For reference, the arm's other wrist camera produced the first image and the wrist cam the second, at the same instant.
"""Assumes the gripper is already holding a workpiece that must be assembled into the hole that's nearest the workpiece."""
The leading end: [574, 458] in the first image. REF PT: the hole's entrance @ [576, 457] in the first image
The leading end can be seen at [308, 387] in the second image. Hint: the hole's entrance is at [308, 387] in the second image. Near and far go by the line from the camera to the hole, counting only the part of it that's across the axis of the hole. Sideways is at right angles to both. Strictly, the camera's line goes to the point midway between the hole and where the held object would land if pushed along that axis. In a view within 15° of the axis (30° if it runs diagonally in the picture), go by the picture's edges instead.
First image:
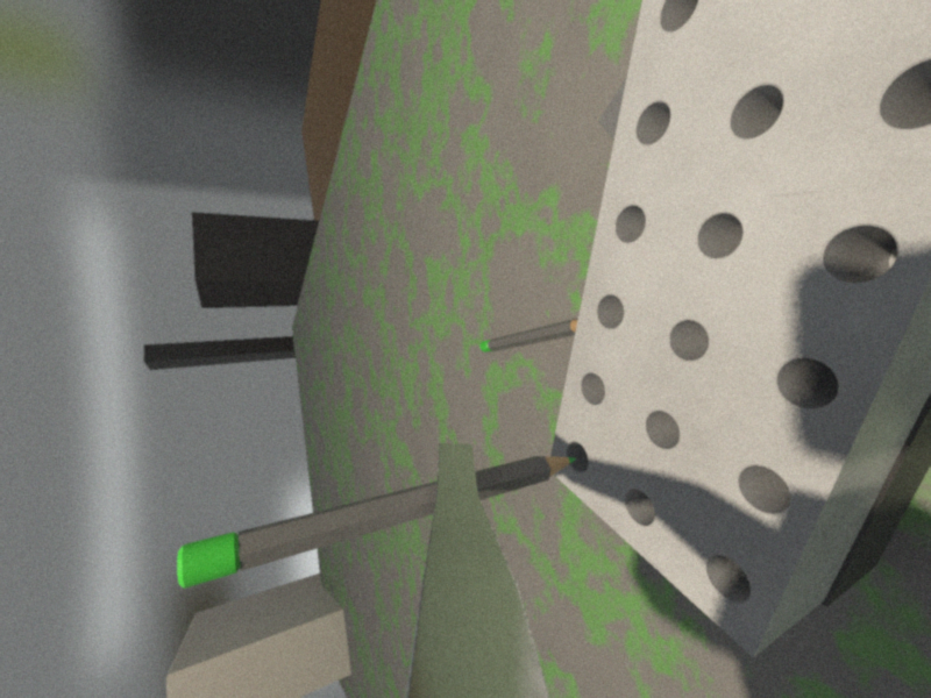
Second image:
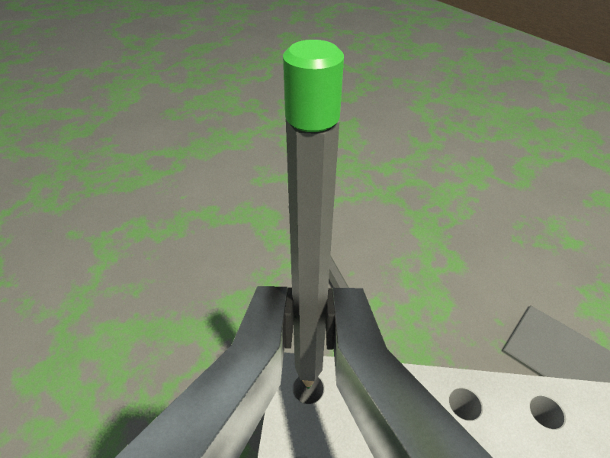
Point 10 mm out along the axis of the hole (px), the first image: [556, 462]
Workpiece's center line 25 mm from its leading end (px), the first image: [521, 473]
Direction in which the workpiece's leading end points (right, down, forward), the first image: [0.88, -0.06, 0.48]
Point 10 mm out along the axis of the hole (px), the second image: [308, 376]
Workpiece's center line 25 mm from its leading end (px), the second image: [308, 355]
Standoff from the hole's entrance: 1.8 mm
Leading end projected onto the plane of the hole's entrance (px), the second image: [308, 389]
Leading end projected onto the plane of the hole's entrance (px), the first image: [577, 458]
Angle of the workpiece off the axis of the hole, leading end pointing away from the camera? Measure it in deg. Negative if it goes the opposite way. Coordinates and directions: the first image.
0
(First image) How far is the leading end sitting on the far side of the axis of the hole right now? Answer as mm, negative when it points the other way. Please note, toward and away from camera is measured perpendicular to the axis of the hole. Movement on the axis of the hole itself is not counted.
-0.6
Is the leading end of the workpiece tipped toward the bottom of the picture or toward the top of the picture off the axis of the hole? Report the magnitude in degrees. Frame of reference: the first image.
0°
